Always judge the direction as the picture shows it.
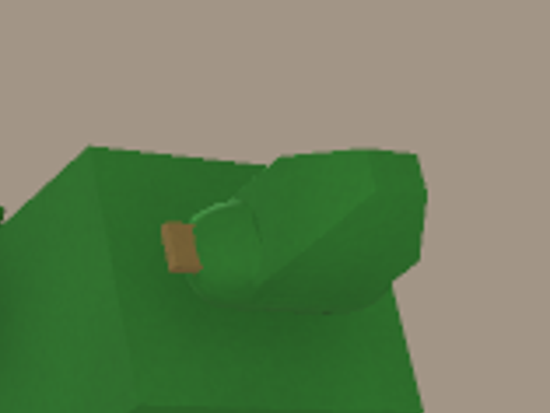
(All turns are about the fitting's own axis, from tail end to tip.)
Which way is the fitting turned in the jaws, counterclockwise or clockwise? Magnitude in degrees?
24 deg counterclockwise
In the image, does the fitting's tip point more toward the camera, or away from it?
toward
